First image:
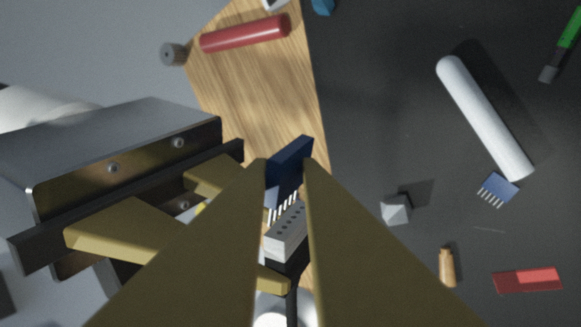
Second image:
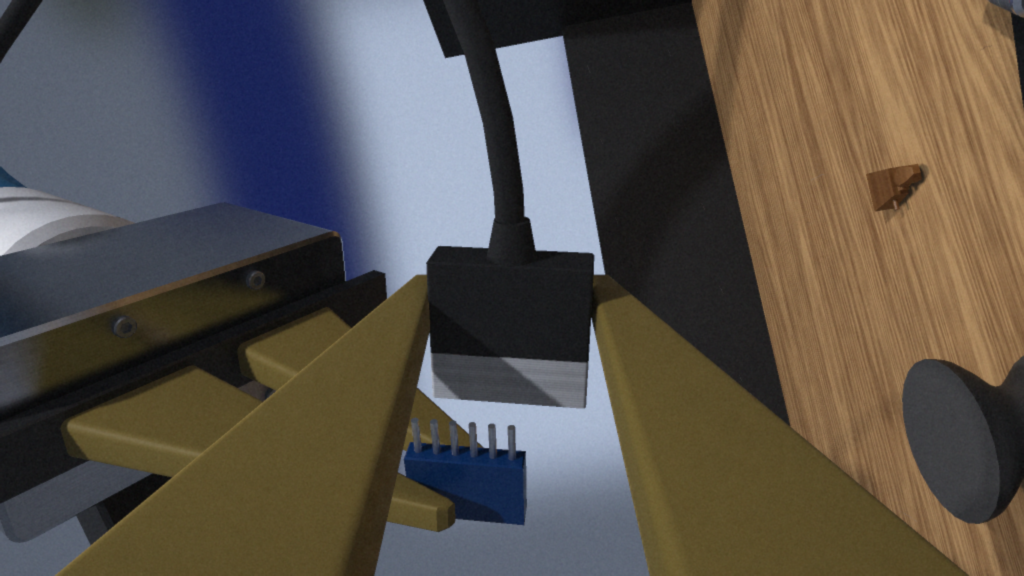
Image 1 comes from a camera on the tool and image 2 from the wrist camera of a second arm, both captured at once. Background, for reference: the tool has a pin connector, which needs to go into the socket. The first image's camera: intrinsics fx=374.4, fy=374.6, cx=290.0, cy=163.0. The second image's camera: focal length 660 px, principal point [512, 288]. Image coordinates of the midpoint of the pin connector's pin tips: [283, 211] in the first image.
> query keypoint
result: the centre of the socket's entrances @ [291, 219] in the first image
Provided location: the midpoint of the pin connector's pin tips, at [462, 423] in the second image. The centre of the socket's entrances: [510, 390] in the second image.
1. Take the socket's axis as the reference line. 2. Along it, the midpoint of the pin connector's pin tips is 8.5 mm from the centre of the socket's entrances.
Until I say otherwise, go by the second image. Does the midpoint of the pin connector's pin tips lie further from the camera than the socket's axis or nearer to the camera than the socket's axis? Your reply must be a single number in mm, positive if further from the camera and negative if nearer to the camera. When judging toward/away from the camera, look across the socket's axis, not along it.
+2.9
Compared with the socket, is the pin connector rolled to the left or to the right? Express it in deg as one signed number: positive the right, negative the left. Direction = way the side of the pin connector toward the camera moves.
0
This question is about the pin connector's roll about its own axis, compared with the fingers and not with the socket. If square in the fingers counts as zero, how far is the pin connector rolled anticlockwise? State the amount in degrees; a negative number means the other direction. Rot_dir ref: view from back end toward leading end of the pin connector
-27
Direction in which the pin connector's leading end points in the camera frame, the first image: [-0.13, 0.87, 0.47]
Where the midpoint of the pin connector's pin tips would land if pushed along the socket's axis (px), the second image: [461, 382]
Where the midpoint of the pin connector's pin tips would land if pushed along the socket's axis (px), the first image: [283, 233]
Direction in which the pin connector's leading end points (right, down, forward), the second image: [-0.02, -0.86, -0.51]
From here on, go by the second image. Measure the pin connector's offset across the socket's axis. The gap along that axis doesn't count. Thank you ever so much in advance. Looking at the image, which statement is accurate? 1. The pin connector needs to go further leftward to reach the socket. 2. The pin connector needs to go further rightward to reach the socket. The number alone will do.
2
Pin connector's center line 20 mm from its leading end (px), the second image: [468, 502]
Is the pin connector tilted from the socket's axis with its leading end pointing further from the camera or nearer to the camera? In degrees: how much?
Nearer, 8°
